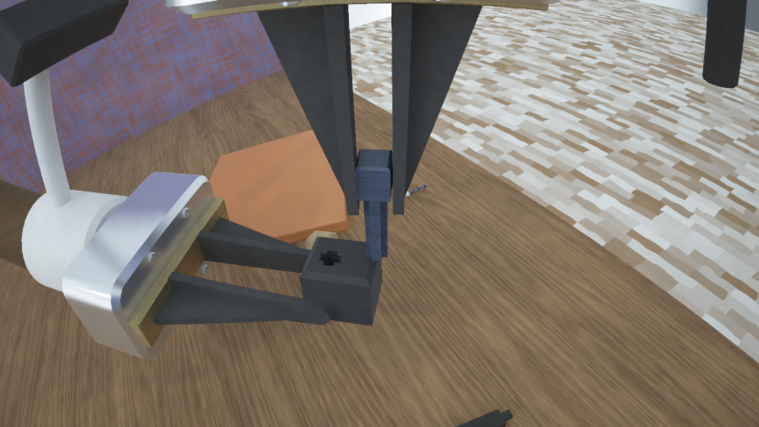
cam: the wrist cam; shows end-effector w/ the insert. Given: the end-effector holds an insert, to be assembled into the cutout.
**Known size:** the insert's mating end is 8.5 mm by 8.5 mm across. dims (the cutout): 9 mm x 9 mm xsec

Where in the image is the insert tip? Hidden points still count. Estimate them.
[377, 253]
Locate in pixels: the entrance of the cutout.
[330, 257]
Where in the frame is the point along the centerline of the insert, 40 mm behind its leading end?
[374, 178]
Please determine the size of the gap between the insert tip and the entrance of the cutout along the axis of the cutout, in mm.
2.3 mm
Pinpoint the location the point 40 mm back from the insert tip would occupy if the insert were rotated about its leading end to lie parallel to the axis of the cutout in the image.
[376, 171]
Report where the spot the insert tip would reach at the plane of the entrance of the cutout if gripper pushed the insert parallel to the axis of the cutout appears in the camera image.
[377, 257]
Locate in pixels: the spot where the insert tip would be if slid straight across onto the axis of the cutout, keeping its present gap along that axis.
[330, 253]
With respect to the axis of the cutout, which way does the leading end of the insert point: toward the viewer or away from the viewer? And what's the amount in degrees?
away, 5.8 degrees
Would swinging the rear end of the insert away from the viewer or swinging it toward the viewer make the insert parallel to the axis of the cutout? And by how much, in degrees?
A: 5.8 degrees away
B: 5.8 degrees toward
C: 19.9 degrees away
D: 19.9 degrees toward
A
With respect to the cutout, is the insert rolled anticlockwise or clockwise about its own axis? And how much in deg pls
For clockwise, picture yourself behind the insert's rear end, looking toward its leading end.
anticlockwise, 4.4 degrees
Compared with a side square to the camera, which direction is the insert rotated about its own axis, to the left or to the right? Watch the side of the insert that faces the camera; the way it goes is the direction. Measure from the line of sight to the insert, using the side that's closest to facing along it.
left
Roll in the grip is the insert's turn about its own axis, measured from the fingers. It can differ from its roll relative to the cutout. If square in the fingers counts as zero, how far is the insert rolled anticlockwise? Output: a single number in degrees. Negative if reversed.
-4.9
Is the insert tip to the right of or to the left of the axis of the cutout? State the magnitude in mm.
right, 19.7 mm
